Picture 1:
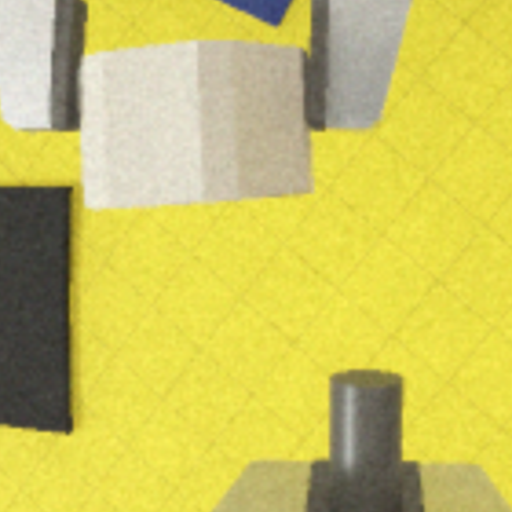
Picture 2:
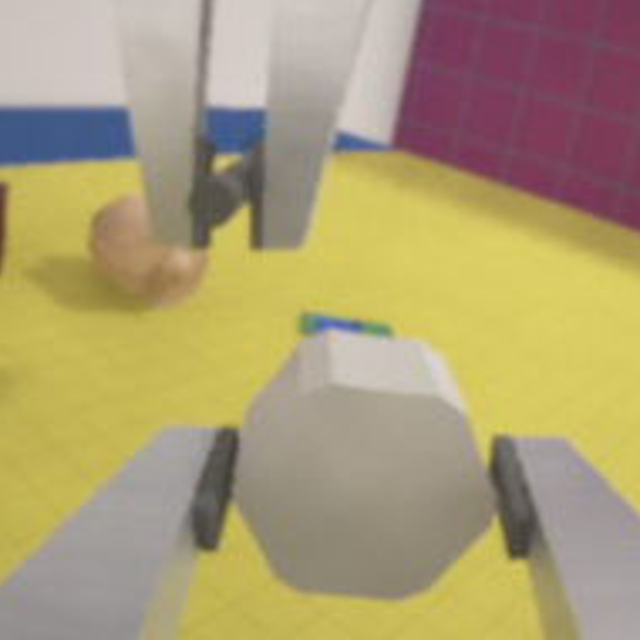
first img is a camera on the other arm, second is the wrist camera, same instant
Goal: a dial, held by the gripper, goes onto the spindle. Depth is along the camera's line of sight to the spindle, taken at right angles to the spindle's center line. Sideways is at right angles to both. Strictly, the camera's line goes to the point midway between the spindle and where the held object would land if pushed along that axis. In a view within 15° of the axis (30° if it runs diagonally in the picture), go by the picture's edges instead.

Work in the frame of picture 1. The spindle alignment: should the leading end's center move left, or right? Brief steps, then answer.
Leading end at (196, 200), spindle at (366, 377)
Gap along the axis ≈ 13.4 mm
Pushed straight on, it lands at (196, 321)
Its miss has a component of 167.0 px left
Scale that way ≈ 10.38 px/mm
Offset = 167.0 / 10.38 = 16.1 mm
Final answer: Right
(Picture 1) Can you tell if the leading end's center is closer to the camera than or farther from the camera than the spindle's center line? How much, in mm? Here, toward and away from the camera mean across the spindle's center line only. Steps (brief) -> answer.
Picture 1: leading end at (196, 200), spindle at (366, 377)
Picture 2: leading end at (358, 432), spindle at (211, 204)
Let g be the gap along the axis, d the offset away from picture 1's camera, and s the offset to the right in picture 1
s ≈ -16.1 mm
In picture 1 it looks 18.6 mm out along the axis: 0.97 g + 0.24 d + 0.03 s = 18.6
In picture 2 it looks 30.0 mm across the axis (down is positive): 0.84 d - 0.54 s = 30.0
Solving: g = 13.4 mm, d = 25.4 mm
Final answer: Farther, 25.4 mm
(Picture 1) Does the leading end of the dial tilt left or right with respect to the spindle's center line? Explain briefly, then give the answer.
Leading end at (196, 200)
10 mm back along its center line: (191, 108)
If it were straight, that would be at (198, 108)
The difference has a component of 6.5 px left
At about 9.12 px/mm, that's 6.5 / 9.12 = 0.7 mm
Its back end leans asin(0.7 / 10) = 4° that way, so its leading end points right
Final answer: Right
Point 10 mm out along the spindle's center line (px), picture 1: (369, 257)
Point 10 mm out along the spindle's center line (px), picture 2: (193, 219)
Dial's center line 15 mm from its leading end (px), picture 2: (366, 500)
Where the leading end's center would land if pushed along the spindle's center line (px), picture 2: (360, 386)
